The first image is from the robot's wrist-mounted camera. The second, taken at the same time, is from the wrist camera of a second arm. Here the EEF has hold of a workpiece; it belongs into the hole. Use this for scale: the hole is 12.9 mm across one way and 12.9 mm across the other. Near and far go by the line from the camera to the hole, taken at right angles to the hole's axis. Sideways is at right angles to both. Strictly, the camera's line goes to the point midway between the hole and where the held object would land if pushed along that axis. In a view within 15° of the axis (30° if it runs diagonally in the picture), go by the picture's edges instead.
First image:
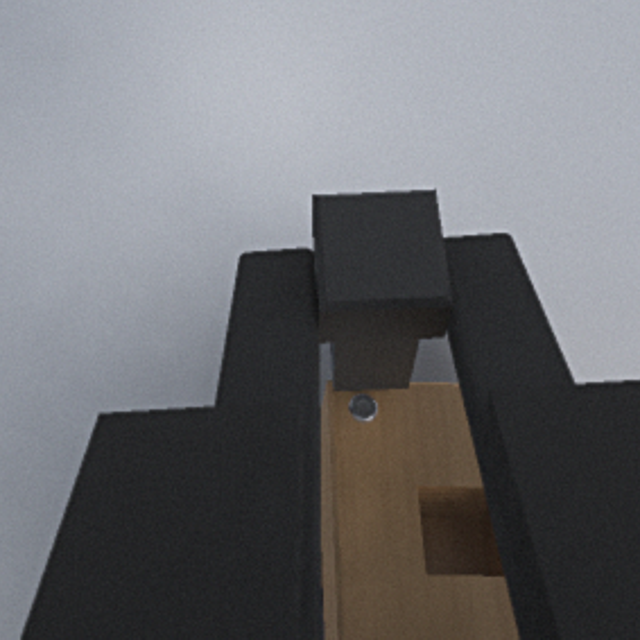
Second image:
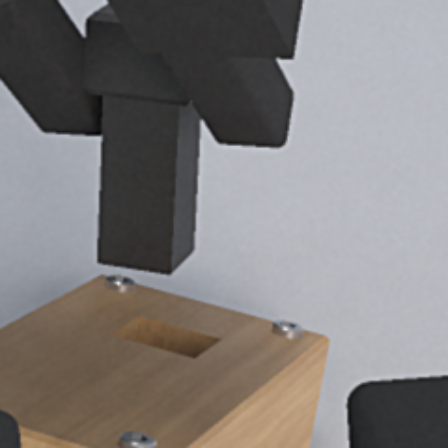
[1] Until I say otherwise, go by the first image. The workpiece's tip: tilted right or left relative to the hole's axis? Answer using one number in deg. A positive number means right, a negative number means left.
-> +2
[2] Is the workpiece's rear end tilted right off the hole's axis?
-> no
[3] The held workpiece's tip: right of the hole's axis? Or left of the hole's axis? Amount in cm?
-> left, 2.35 cm
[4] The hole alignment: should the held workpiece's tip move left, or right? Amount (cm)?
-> right, 2.35 cm
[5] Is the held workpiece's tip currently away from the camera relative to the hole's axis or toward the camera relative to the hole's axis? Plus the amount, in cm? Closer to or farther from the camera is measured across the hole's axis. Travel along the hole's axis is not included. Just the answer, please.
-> away, 1.80 cm
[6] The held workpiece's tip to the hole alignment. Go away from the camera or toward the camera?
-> toward
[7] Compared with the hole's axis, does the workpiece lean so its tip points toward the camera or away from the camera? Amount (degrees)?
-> away, 9 deg
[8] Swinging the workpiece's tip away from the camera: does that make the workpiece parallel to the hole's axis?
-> no
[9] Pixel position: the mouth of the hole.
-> [464, 529]
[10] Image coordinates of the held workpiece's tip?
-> [367, 354]
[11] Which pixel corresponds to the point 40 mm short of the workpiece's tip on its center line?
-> [379, 247]
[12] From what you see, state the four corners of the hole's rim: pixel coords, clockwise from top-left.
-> [417, 485], [499, 487], [513, 576], [426, 574]
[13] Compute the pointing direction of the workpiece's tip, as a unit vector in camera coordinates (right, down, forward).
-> [0.05, 0.57, 0.82]
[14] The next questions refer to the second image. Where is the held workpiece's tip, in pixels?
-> [145, 258]
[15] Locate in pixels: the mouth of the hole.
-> [166, 337]
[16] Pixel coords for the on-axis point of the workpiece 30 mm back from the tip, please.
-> [154, 74]
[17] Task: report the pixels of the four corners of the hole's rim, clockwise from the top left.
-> [110, 334], [140, 316], [222, 339], [194, 358]
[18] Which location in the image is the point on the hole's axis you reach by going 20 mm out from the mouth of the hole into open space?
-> [191, 204]
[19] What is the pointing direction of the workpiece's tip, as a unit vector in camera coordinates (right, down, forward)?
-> [-0.02, 0.97, 0.25]
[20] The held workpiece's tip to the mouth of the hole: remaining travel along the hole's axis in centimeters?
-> 0.35 cm
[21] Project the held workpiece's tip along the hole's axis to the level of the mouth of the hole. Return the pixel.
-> [142, 279]
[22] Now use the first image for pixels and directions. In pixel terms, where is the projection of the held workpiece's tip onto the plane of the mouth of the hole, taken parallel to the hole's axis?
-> [364, 364]
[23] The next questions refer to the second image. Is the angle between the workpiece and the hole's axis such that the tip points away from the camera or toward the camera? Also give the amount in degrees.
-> away, 5 deg
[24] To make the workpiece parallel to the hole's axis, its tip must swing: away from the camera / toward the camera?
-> toward
